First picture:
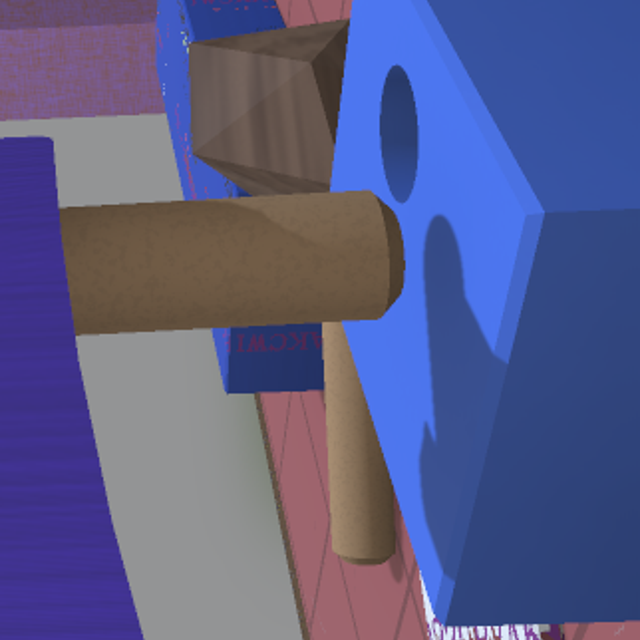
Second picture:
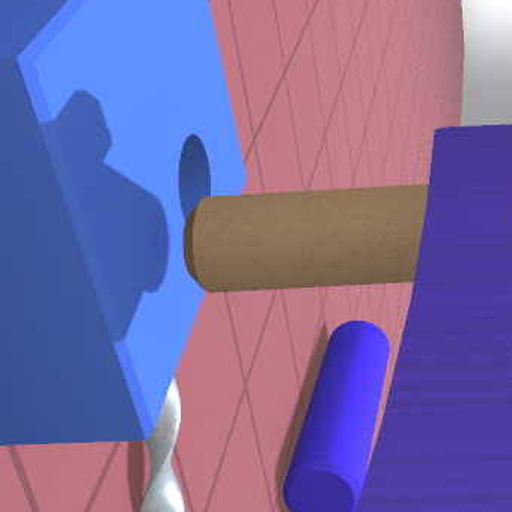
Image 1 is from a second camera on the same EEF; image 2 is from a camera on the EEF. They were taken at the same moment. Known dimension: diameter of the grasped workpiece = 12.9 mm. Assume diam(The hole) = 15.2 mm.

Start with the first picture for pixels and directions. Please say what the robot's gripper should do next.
Move the grasped workpiece 12.4 mm toward the top of the picture and 13.0 mm further from the camera. Then guide it straight in.
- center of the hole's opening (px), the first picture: (398, 134)
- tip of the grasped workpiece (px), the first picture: (392, 253)
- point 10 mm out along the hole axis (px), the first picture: (306, 138)
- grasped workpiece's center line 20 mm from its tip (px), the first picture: (190, 264)
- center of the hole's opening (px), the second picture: (195, 184)
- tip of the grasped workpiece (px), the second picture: (194, 245)
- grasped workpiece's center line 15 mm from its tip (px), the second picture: (304, 239)
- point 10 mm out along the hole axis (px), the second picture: (261, 181)
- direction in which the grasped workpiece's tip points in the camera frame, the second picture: [-1.00, 0.06, 0.04]
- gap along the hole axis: 4.7 mm
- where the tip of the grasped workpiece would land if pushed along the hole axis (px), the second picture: (159, 246)
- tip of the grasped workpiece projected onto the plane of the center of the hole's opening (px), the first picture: (440, 251)
